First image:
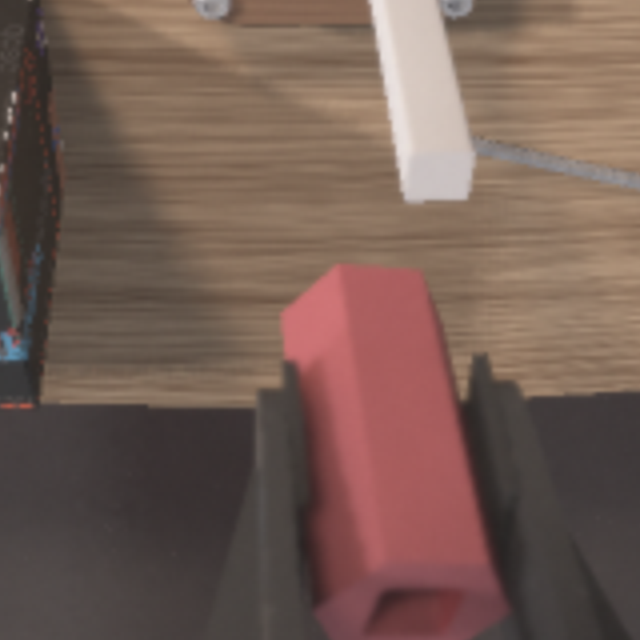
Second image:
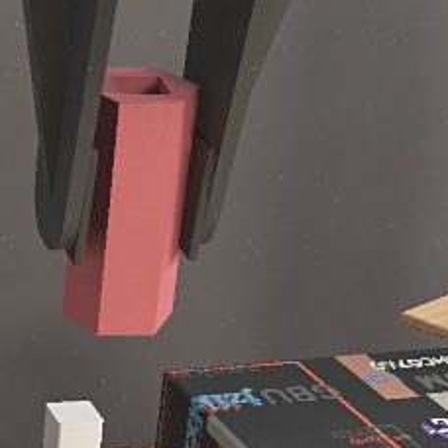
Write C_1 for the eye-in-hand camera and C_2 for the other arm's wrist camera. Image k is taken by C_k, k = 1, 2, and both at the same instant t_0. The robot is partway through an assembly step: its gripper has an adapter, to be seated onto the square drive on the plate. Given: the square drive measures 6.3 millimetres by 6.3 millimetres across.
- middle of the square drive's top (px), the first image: (439, 177)

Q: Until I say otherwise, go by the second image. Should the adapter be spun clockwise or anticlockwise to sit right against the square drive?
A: anticlockwise

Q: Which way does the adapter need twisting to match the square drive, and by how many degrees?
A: Counterclockwise, 8.9°
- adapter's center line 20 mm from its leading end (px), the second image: (130, 180)
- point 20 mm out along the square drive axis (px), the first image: (469, 334)
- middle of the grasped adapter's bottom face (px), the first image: (362, 317)
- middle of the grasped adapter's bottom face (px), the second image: (117, 314)
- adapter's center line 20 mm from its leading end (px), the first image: (391, 482)
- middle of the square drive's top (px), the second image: (74, 411)

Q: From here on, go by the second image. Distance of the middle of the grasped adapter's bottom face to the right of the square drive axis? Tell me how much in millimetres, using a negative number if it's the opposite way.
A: 5

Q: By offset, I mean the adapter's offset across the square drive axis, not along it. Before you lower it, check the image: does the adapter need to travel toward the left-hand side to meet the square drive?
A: Yes
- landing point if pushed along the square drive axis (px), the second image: (109, 385)
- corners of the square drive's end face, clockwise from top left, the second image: (45, 403), (89, 400), (103, 420), (59, 423)
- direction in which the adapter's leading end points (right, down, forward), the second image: [-0.05, 0.87, 0.50]
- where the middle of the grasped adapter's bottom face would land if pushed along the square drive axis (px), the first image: (353, 235)
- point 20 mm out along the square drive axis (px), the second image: (86, 275)

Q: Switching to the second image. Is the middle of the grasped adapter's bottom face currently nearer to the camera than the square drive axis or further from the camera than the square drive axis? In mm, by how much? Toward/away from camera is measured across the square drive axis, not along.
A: further, 10 mm

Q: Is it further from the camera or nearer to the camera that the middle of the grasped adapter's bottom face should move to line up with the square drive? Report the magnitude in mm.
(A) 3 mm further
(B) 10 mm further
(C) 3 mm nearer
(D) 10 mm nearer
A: D

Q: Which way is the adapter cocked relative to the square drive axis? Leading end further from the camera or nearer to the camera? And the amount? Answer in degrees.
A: further, 5.1°
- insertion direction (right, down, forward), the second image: [-0.06, 0.91, 0.42]

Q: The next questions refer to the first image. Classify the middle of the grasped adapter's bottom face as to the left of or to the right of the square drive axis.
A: left

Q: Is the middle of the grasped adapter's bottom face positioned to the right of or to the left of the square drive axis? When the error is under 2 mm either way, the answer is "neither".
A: left
